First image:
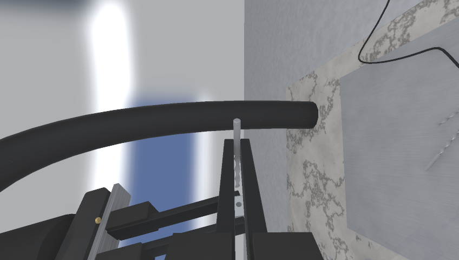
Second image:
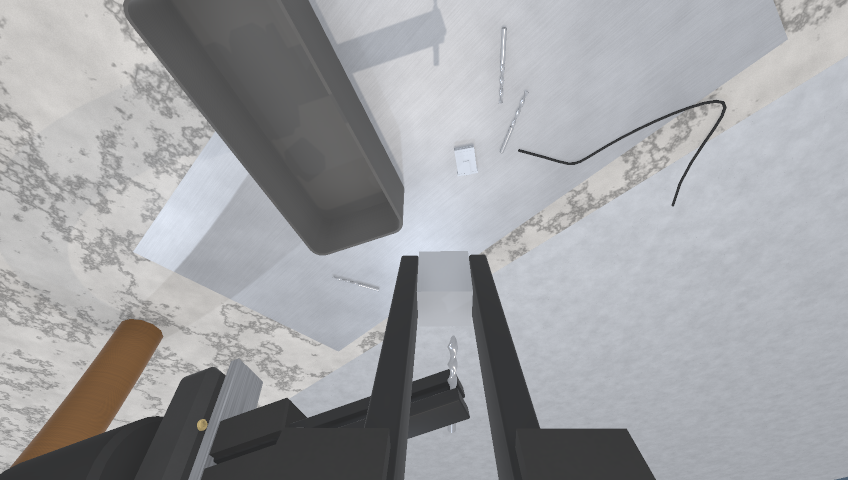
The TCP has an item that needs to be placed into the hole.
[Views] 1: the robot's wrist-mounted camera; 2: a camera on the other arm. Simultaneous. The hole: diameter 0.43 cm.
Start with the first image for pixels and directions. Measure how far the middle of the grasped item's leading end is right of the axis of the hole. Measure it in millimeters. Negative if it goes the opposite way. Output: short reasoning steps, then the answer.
Leading end at [237, 186], hole at [238, 204]
Gap along the axis ≈ 17.6 mm
Pushed straight in, it lands at [237, 200]
Its miss has a component of 1.4 px left
Scale that way ≈ 1.33 px/mm
Offset = 1.4 / 1.33 = 1.1 mm
Final answer: -1.1
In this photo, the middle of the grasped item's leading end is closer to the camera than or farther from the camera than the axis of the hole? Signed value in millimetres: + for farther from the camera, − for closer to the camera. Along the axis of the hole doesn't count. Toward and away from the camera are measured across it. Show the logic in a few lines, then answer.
The first image: leading end at [237, 186], hole at [238, 204]
The second image: leading end at [452, 339], hole at [443, 302]
Let g be the gap along the axis, d the offset away from the first image's camera, and s the offset to the right in the first image
s ≈ -1.1 mm
In the first image it looks 12.1 mm out along the axis: 0.54 g + 0.84 d = 12.1
In the second image it looks 13.3 mm out along the axis: 0.74 g - 0.12 d - 0.66 s = 13.3
Solving: g = 17.5 mm, d = 3.2 mm
Final answer: 3.2
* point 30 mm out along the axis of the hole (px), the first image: [238, 178]
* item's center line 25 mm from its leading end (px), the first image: [237, 162]
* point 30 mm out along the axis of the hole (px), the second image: [443, 360]
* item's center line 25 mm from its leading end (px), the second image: [452, 382]
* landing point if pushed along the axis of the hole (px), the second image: [453, 303]
